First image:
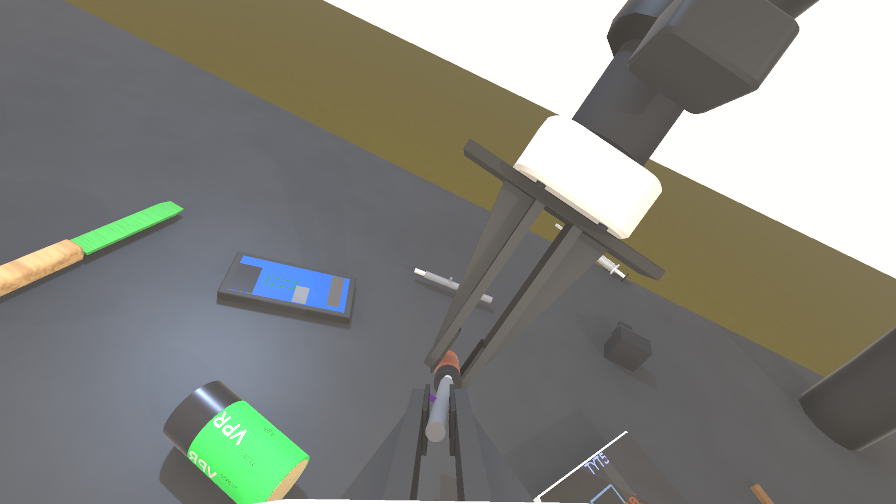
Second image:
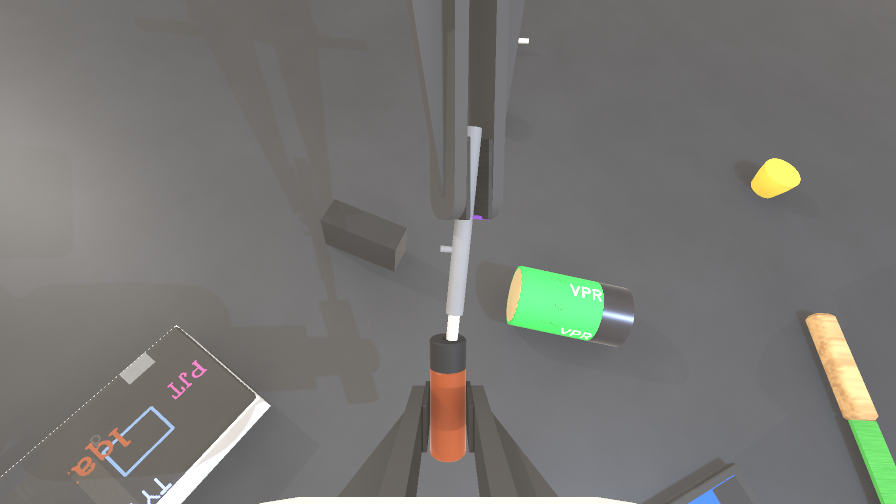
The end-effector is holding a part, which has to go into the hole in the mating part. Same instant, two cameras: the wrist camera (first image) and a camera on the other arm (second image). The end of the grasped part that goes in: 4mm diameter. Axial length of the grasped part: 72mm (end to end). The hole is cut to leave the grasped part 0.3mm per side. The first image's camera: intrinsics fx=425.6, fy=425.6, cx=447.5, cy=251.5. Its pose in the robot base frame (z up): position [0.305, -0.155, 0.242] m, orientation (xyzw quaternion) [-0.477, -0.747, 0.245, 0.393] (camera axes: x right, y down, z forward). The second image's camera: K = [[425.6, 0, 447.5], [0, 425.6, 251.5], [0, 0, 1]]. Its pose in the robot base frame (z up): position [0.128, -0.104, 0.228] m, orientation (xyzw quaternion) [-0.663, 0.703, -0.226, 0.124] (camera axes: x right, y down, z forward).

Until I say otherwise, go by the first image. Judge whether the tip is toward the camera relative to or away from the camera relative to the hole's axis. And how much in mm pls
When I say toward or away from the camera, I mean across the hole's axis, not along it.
2 mm toward
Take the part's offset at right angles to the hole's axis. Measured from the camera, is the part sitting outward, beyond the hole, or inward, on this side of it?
Inward
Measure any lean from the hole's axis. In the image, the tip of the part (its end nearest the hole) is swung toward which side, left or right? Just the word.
right
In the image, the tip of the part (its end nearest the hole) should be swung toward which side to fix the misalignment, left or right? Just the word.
left
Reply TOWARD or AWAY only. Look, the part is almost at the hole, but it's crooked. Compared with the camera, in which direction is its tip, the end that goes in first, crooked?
AWAY
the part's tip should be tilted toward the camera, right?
yes
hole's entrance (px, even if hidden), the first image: (447, 384)
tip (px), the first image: (447, 379)
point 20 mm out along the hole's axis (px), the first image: (448, 398)
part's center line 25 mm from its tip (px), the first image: (444, 392)
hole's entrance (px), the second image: (448, 338)
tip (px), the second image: (451, 339)
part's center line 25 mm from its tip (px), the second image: (458, 269)
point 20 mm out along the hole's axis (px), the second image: (448, 283)
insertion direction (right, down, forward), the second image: [0.00, 0.99, 0.12]
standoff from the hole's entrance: 0 mm
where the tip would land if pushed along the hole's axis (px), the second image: (451, 340)
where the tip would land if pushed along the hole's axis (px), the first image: (447, 379)
